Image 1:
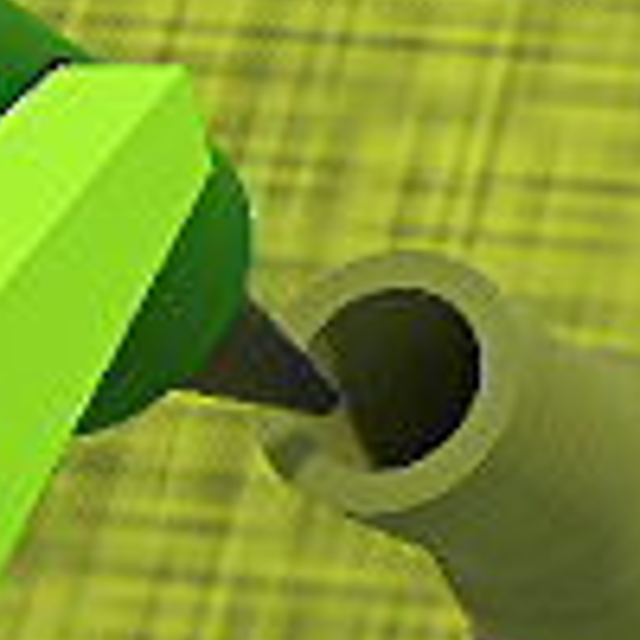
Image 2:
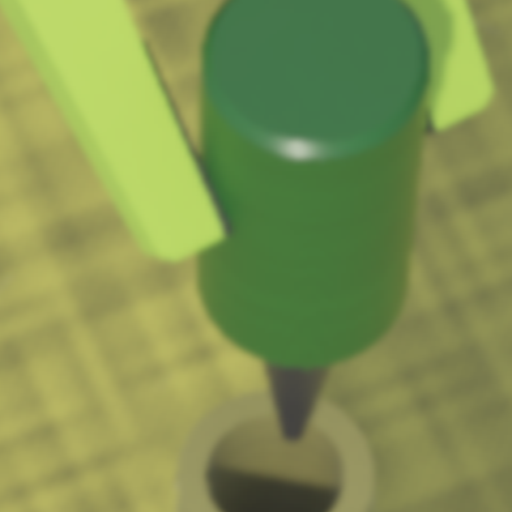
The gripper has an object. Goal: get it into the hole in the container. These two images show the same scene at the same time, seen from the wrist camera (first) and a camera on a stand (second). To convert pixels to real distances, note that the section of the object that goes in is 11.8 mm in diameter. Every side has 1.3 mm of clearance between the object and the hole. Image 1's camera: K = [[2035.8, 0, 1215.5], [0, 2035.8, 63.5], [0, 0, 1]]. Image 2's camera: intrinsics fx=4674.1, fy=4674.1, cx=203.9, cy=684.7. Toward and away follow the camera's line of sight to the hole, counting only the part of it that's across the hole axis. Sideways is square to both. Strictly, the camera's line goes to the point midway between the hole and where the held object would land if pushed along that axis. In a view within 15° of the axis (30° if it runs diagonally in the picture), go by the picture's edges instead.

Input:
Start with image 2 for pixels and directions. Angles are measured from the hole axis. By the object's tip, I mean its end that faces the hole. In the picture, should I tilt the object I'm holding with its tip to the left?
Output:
No
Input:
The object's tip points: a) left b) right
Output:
a
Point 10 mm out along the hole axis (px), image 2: [274, 428]
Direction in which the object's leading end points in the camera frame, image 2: [-0.01, 0.43, 0.90]
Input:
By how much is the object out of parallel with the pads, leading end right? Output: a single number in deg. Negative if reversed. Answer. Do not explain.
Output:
-3
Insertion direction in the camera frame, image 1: [0.03, 0.38, 0.92]
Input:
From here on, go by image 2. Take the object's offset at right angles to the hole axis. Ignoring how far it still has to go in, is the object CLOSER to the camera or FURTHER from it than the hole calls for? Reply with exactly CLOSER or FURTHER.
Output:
FURTHER
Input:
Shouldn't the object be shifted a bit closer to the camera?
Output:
Yes
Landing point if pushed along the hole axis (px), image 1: [337, 408]
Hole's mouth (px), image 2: [274, 475]
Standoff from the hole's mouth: 2.5 mm
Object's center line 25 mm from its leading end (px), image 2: [300, 309]
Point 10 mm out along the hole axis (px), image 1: [331, 344]
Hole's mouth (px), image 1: [387, 378]
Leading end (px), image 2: [292, 432]
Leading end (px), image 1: [323, 401]
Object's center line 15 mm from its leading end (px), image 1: [222, 346]
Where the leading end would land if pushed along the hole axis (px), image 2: [292, 444]
